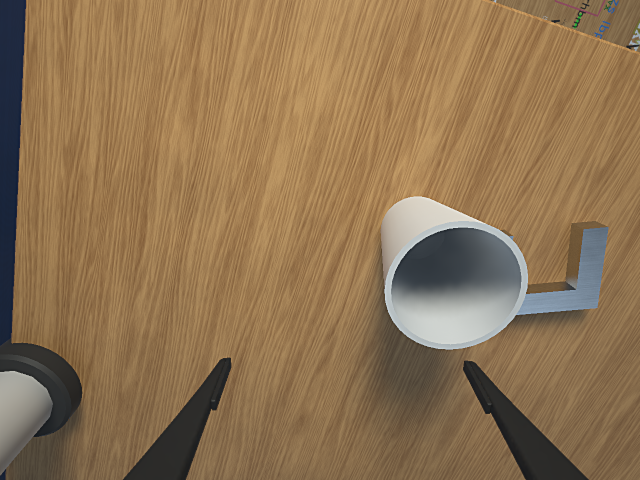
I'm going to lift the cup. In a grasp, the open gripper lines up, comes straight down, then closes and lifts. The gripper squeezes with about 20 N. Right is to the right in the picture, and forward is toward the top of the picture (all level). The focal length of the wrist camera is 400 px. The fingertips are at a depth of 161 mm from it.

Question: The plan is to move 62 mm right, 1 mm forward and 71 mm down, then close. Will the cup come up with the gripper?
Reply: Yes

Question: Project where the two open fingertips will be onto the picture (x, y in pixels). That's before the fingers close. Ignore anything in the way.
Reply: (367, 283) and (531, 285)
